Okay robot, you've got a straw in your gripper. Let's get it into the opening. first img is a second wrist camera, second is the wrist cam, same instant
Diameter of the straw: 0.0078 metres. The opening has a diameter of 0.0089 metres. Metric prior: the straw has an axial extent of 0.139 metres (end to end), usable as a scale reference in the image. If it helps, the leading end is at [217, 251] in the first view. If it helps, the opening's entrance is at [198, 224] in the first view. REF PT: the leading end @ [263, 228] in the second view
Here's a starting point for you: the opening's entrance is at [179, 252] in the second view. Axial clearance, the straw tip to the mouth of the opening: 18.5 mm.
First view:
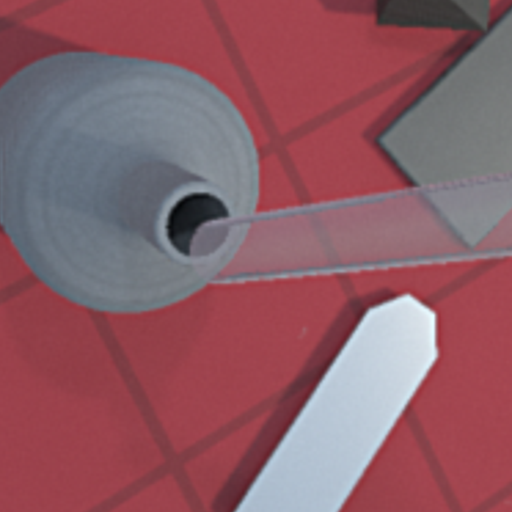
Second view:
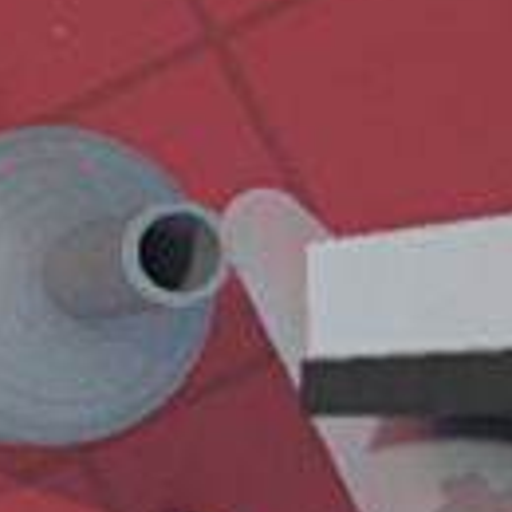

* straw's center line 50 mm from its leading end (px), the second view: [311, 291]
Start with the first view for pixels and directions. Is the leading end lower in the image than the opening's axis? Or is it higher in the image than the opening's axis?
lower
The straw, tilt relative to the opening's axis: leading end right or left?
left
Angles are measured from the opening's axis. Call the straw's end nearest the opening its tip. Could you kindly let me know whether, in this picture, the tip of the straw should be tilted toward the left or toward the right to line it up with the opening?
The tip should be tilted toward the right.
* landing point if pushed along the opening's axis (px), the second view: [194, 245]
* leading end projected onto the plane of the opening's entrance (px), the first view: [186, 230]
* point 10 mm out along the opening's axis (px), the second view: [214, 243]
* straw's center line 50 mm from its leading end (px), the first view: [482, 217]
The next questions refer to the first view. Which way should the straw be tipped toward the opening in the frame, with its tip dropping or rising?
rising
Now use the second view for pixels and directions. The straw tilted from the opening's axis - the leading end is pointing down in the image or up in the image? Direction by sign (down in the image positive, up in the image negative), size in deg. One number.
-6
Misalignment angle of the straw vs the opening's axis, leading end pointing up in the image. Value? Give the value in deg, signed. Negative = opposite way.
6
